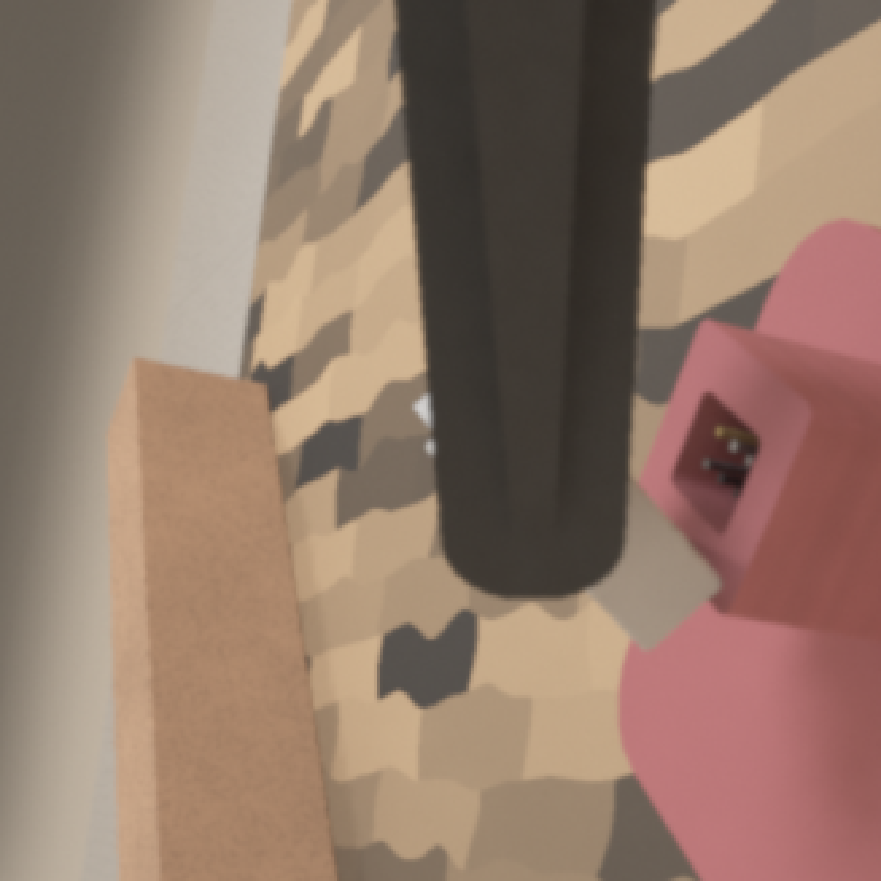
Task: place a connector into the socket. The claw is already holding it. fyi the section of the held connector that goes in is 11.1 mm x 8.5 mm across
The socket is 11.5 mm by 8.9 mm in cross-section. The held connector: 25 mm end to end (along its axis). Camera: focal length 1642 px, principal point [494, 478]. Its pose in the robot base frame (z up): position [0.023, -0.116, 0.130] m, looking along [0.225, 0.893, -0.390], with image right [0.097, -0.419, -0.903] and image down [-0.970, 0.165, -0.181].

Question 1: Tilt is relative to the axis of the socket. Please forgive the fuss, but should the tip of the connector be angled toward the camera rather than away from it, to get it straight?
Yes
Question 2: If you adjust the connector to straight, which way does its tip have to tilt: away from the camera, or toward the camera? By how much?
Toward the camera, 19.5 degrees
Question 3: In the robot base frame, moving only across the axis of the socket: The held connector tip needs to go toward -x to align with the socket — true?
no
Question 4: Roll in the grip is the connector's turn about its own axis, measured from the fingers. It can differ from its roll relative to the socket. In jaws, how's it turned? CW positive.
-27.4°
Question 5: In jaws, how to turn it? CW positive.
+27.4°
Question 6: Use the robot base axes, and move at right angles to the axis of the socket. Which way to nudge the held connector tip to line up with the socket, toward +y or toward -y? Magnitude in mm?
-y, 3.2 mm
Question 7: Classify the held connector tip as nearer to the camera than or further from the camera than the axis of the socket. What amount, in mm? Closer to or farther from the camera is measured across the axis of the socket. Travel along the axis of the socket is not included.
further, 0.6 mm
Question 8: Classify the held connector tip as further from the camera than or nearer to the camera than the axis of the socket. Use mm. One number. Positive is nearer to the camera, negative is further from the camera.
-0.6
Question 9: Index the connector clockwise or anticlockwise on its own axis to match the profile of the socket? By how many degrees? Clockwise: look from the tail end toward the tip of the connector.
0.0°
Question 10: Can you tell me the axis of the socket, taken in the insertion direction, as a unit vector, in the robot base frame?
[0.00, 0.00, -1.00]
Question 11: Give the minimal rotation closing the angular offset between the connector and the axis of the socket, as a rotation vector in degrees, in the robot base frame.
[-24, -23, 0]
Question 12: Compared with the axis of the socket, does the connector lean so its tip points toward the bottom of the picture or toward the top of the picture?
down
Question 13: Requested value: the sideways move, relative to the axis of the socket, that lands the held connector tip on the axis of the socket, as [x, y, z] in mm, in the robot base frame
[10.5, -3.2, 0.0]
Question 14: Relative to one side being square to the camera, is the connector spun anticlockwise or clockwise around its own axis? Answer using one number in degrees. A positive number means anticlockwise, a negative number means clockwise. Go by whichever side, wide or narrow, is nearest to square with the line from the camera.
-0.8
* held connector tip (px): [656, 585]
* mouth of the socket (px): [713, 461]
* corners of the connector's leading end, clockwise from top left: [589, 584], [663, 517], [727, 585], [648, 656]
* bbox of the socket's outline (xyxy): [668, 386, 763, 540]
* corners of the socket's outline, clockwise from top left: [705, 386], [763, 440], [722, 540], [668, 480]
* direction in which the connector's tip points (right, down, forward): [0.55, 0.58, 0.60]
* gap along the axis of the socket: 2.7 mm
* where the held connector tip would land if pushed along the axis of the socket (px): [684, 590]
